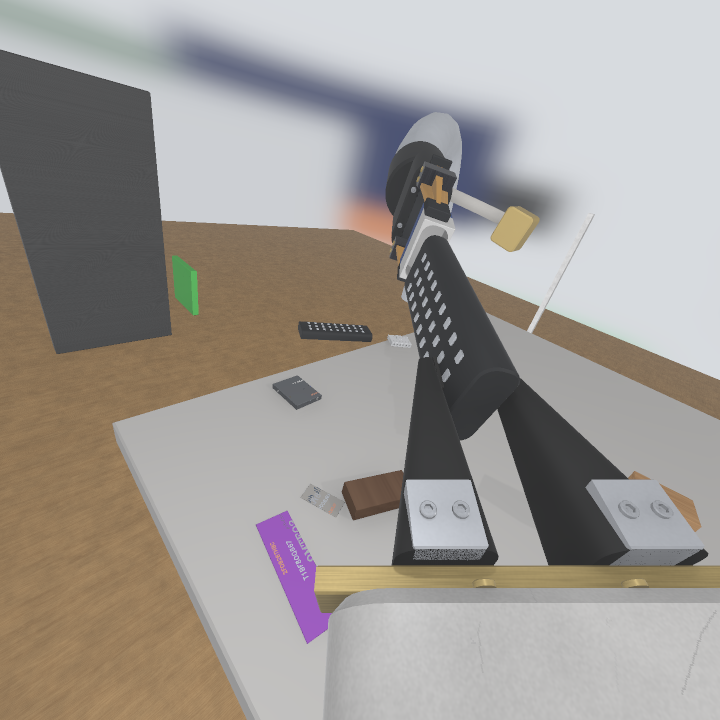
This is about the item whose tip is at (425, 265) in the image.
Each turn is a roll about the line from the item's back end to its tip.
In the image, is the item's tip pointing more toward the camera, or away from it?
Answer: away

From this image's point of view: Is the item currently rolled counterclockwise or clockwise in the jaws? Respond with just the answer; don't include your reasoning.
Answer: clockwise

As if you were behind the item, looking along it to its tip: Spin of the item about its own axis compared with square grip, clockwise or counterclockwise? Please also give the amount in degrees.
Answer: 19° clockwise
